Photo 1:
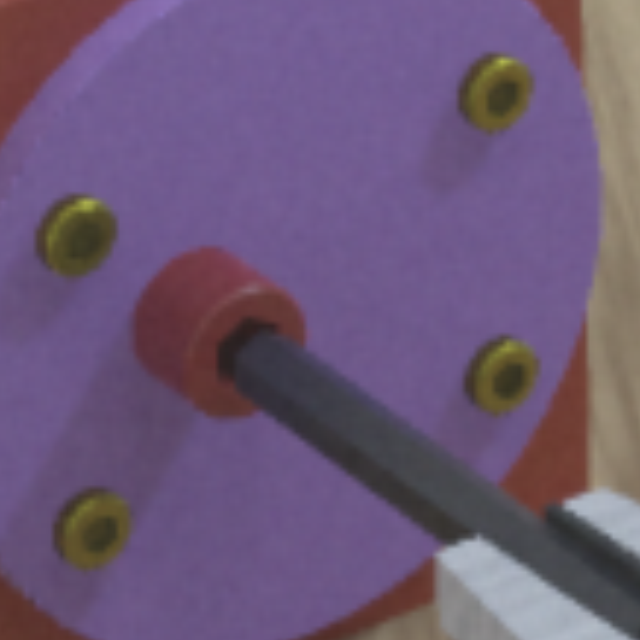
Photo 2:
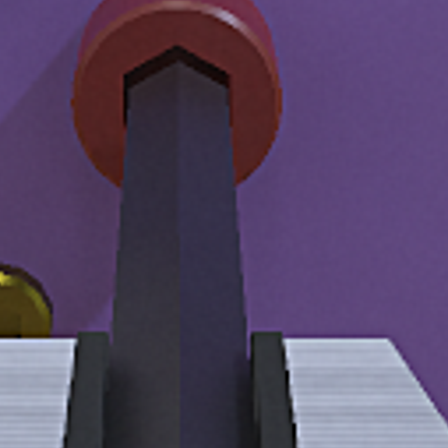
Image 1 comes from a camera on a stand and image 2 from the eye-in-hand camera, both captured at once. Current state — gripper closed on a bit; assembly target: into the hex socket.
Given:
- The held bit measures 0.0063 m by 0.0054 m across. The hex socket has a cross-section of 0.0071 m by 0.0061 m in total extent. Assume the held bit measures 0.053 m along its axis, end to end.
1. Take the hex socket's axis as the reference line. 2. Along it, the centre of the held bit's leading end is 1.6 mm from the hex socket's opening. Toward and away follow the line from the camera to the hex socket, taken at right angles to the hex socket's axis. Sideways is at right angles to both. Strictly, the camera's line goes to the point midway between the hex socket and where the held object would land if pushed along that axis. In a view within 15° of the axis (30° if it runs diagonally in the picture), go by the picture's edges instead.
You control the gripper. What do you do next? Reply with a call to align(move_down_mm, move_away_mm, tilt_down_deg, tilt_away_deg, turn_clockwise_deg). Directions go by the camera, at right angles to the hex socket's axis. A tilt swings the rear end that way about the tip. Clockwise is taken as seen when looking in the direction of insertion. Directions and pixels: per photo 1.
align(0.1, -0.1, 0, -1, 0)
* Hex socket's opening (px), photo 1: (248, 354)
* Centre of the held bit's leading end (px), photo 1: (260, 362)
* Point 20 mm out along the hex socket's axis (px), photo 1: (386, 453)
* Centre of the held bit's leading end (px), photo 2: (178, 113)
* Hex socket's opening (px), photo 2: (176, 105)
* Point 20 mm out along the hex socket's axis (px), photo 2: (176, 230)
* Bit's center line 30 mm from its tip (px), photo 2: (179, 337)
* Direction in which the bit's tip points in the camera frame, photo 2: [0.00, -0.14, 0.99]
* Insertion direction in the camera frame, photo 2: [0.00, -0.13, 0.99]
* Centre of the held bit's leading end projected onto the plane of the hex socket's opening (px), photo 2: (178, 105)
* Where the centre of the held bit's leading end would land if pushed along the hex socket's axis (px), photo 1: (249, 354)
